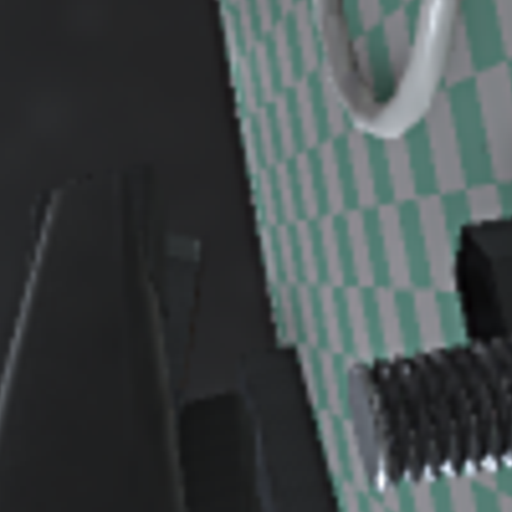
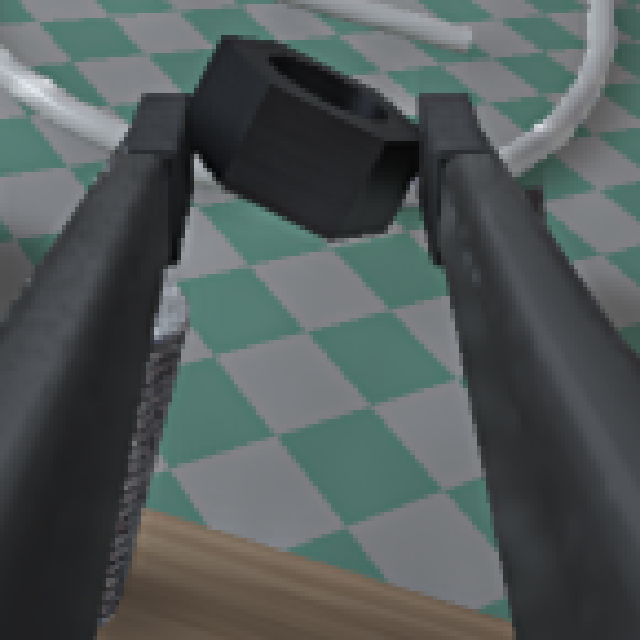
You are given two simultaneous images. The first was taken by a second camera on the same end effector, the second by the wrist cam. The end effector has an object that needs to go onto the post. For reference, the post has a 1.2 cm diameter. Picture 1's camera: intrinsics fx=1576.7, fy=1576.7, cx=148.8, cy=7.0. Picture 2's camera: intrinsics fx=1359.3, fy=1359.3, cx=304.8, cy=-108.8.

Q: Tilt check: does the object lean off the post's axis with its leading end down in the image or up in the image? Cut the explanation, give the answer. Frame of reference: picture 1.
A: down

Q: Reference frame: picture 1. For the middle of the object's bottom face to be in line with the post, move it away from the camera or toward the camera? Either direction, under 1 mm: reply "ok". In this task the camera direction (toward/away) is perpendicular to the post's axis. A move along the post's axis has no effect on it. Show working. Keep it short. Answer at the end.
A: Picture 1: leading end at (183, 357), post at (363, 427)
Picture 2: leading end at (279, 183), post at (132, 301)
Let g be the gap along the axis, d the offset away from picture 1's camera, and s the offset downward in picture 1
s ≈ -8.7 mm
In picture 1 it looks 14.2 mm out along the axis: 0.98 g + 0.18 d + 0.01 s = 14.2
In picture 2 it looks 11.0 mm across the axis (right is positive): -0.66 d - 0.75 s = 11.0
Solving: g = 15.8 mm, d = -6.8 mm
Final answer: away

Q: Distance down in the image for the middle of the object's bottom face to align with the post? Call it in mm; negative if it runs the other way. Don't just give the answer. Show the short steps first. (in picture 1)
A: Leading end at (183, 357), post at (363, 427)
Gap along the axis ≈ 15.8 mm
Pushed straight on, it lands at (357, 326)
Its miss has a component of 99.6 px up in the image
Scale that way ≈ 11.44 px/mm
Offset = 99.6 / 11.44 = 8.7 mm
Final answer: 8.7
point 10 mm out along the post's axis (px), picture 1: (256, 446)
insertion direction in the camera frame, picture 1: [0.98, -0.15, 0.10]
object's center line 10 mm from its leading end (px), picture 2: (327, 89)
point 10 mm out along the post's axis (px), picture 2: (152, 214)
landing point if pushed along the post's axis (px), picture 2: (243, 320)

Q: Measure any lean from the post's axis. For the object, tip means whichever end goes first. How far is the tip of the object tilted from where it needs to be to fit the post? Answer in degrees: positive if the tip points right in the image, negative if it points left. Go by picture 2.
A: -13°
